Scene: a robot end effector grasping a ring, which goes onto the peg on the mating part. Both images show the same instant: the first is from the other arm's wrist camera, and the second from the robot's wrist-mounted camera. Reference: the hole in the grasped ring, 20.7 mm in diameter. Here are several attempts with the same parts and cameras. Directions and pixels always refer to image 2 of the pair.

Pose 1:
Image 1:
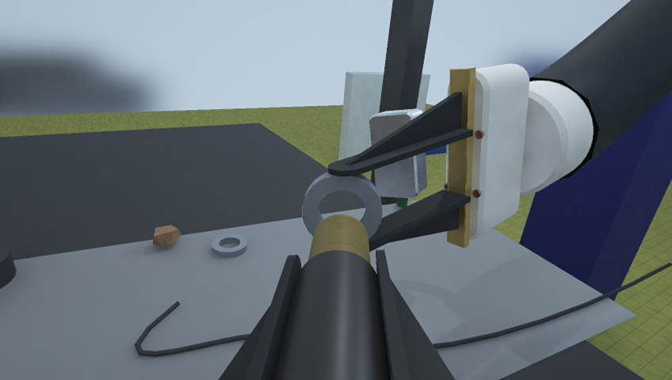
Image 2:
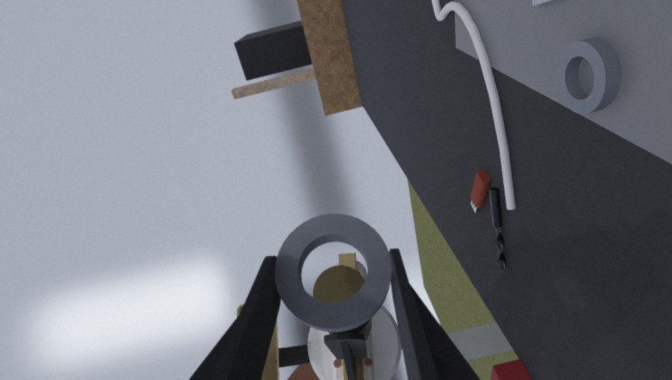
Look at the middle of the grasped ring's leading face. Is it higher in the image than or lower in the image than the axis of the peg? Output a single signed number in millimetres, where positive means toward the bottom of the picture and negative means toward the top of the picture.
0

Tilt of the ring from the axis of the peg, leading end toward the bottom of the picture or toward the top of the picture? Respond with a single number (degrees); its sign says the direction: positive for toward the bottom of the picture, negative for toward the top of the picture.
0

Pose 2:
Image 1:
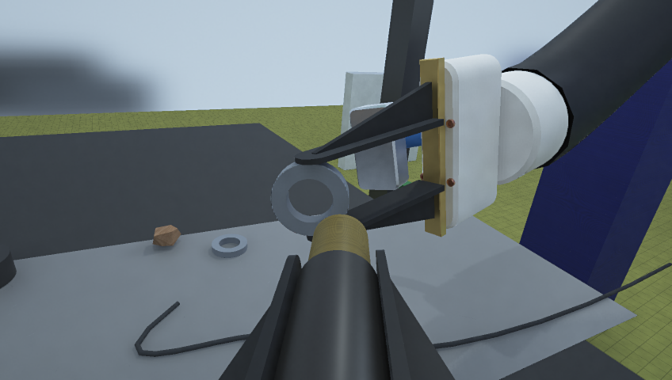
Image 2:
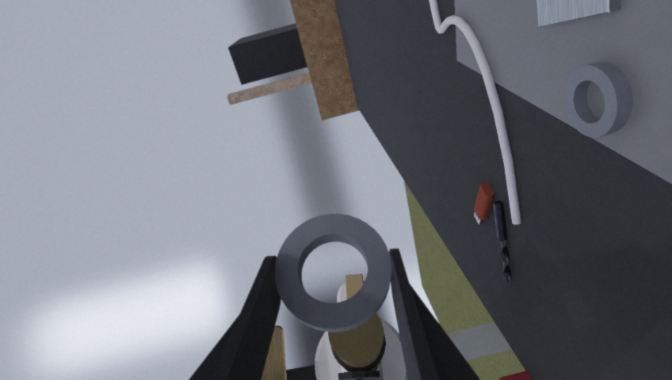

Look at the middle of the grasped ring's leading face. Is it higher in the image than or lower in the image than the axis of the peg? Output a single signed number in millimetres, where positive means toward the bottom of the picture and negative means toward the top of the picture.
-14

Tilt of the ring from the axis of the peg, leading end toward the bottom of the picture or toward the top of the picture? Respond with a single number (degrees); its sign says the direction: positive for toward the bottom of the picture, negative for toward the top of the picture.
0

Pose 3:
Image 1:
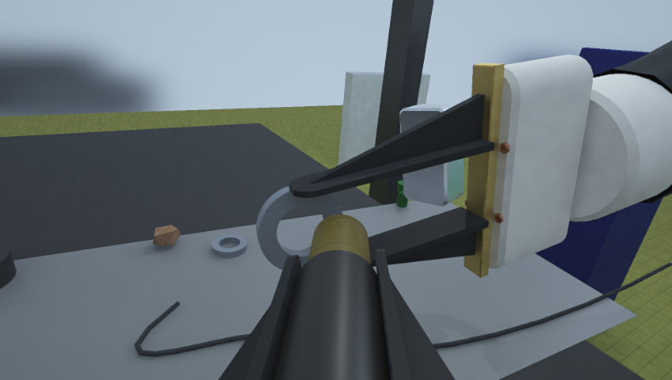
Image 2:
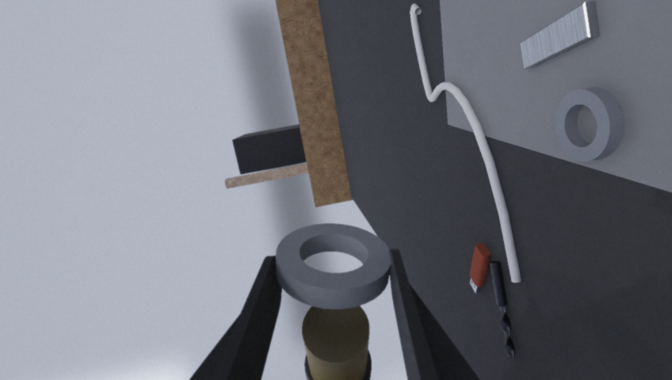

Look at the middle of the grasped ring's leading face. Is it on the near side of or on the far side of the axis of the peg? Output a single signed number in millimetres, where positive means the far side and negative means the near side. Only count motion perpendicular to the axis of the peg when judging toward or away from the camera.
+15

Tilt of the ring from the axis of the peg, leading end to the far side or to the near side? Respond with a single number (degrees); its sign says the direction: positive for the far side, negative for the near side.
-21
